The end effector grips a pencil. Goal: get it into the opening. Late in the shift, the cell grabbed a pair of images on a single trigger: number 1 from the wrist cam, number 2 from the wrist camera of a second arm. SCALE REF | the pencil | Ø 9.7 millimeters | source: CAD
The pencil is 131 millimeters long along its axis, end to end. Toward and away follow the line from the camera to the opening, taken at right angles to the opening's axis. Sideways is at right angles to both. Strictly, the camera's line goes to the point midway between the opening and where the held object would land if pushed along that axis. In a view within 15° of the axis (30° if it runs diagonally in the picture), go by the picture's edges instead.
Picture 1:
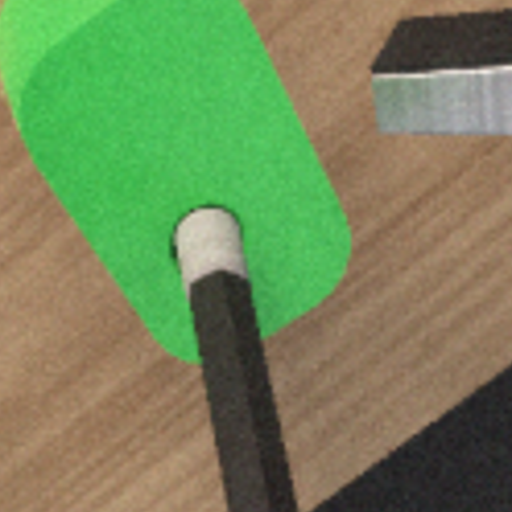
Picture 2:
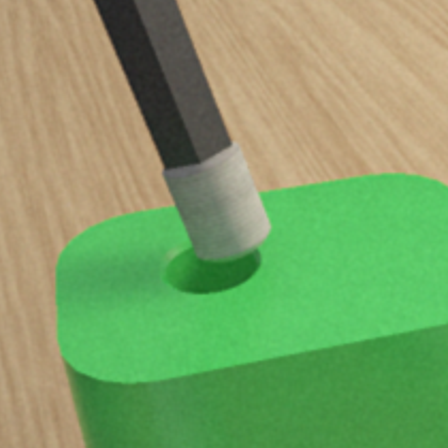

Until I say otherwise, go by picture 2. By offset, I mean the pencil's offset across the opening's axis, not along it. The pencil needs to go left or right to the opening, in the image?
Left
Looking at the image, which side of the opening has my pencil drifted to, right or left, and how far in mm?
Right, 3.4 mm
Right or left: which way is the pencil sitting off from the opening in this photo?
right
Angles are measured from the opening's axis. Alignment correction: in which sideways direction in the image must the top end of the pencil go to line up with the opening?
Right
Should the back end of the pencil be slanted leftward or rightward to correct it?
It should be slanted rightward.
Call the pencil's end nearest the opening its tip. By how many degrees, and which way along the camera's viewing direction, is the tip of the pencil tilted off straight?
12° toward the camera
